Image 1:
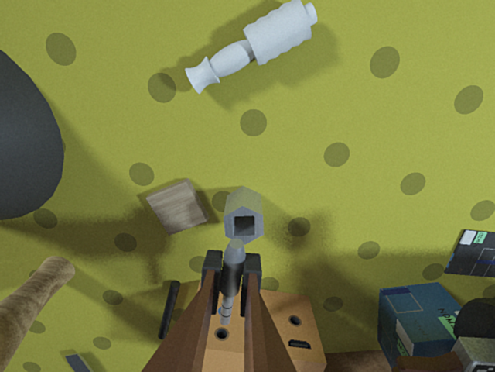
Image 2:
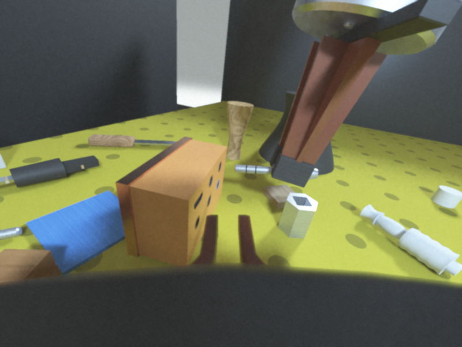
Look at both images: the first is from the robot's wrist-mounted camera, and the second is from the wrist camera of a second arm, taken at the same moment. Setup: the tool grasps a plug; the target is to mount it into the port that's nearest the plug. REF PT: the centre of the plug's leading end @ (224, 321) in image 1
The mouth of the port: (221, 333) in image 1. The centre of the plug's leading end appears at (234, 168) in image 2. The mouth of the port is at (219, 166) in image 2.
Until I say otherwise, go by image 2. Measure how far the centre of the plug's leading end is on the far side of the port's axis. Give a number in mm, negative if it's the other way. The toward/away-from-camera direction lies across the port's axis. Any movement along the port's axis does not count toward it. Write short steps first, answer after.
Image 2: leading end at (234, 168), port at (219, 166)
Image 1: leading end at (224, 321), port at (221, 333)
Let g be the gap along the axis, d the offset away from image 2's camera, and s the offset downward in image 2
s ≈ -1.2 mm
In image 2 it looks 12.3 mm out along the axis: 0.98 g + 0.19 d = 12.3
In image 1 it looks 0.1 mm across the axis (right is positive): -0.93 d + 0.37 s = 0.1
Solving: g = 12.7 mm, d = -0.6 mm
Answer: -0.6

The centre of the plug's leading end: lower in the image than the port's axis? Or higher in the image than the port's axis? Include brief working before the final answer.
Leading end at (234, 168), port at (219, 166)
Gap along the axis ≈ 12.7 mm
Pushed straight in, it lands at (220, 165)
Its miss has a component of 1.5 px toward the top of the picture
Scale that way ≈ 1.21 px/mm
Offset = 1.5 / 1.21 = 1.2 mm
Answer: Higher

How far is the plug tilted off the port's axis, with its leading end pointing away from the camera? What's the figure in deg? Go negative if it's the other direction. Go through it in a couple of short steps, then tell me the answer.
If it were straight, the plug would be seen about 84° from end-on
It's seen about 82° from end-on
Its back end leans 84 - 82 = 2° nearer to the camera, so its leading end points further from the camera
Answer: +2
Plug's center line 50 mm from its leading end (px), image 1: (233, 262)
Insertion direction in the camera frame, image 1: [-0.18, 0.91, 0.38]
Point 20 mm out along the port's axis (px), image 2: (243, 171)
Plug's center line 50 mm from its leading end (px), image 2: (298, 172)
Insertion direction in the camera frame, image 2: [-0.97, -0.20, 0.14]
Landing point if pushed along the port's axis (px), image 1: (221, 336)
